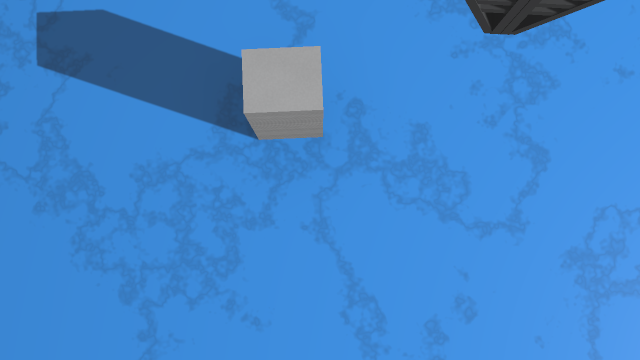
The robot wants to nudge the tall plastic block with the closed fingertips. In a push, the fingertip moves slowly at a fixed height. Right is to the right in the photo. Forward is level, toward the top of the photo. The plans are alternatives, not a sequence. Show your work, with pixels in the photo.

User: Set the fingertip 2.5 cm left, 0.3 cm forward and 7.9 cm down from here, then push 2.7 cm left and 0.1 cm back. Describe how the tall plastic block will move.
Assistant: Center of mass: [286, 97]
Path: [376, 79] to [301, 82]
The push is 5.7 cm up, and the edge of the base is 1.4 cm past the center of mass.
Tipping takes table friction over about 0.2, and most tables have more.
Answer: It starts to tip over.

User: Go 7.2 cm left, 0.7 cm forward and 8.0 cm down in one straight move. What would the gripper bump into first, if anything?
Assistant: Path of the gripper's tip: [500, 15] to [248, 67]
Height above the table: 13.6 cm to 5.5 cm
After 9.9 cm, a finger hits the tall plastic block at [252, 50].
Answer: The tall plastic block
